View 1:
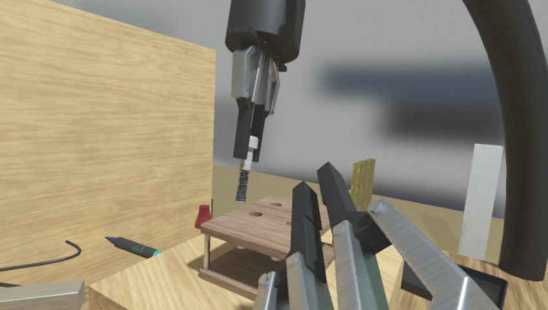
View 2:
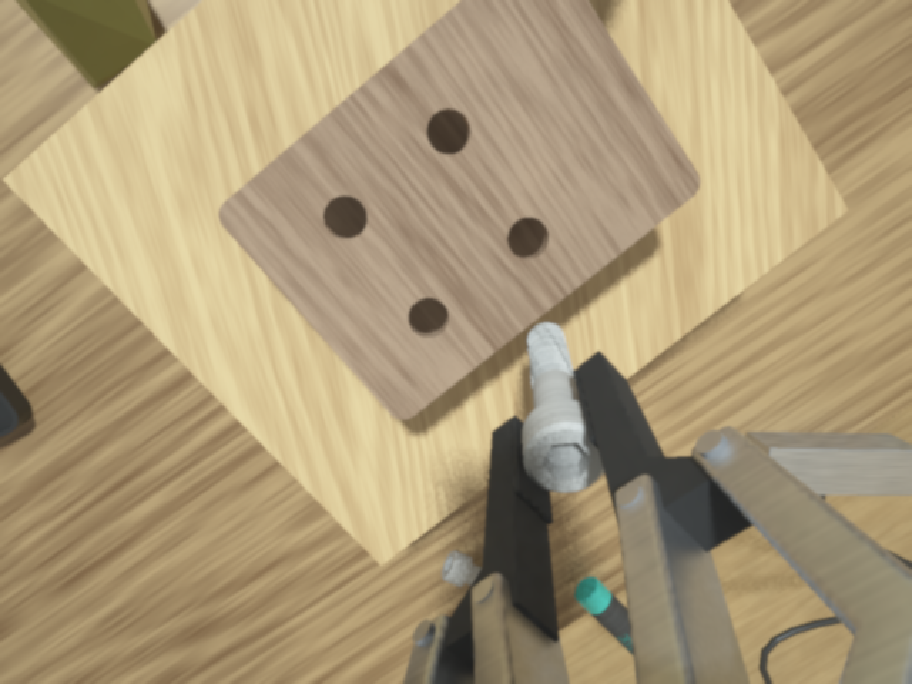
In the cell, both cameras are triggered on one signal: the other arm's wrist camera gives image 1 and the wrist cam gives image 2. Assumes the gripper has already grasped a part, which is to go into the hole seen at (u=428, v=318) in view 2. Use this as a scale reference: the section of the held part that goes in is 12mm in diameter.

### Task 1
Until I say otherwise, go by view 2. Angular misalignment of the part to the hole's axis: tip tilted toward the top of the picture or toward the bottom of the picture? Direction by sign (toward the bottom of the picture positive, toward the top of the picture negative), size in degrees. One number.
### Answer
-10

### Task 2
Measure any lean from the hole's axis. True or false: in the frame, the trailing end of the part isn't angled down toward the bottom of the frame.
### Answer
False

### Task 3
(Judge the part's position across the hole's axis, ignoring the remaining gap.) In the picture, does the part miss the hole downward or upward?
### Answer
It misses downward in the picture.

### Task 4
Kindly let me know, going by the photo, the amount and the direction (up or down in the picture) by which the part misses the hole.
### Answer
Down, 7.0 mm

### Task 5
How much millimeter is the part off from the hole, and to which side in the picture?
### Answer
36.6 mm to the right

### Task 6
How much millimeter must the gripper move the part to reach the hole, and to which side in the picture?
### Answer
36.6 mm to the left
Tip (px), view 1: [240, 202]
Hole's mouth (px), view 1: [276, 204]
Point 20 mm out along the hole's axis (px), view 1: [277, 185]
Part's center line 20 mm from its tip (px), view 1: [243, 182]
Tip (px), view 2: [546, 339]
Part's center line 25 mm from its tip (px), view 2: [552, 375]
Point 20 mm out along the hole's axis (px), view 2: [432, 332]
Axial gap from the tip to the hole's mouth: 2.7 mm
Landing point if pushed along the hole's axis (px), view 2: [544, 337]
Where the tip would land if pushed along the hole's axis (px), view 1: [240, 204]

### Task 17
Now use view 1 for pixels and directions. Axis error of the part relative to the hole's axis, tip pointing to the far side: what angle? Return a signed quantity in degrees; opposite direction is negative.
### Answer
-12

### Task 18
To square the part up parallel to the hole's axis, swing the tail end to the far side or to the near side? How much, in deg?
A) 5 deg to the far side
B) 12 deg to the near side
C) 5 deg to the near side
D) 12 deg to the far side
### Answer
B
